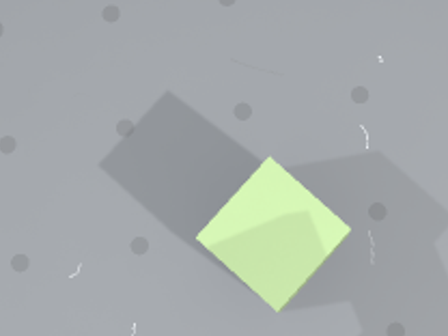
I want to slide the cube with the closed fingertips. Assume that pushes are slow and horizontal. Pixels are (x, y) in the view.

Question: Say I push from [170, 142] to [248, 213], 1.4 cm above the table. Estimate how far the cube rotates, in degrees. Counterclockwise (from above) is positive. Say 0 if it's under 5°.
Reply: 0
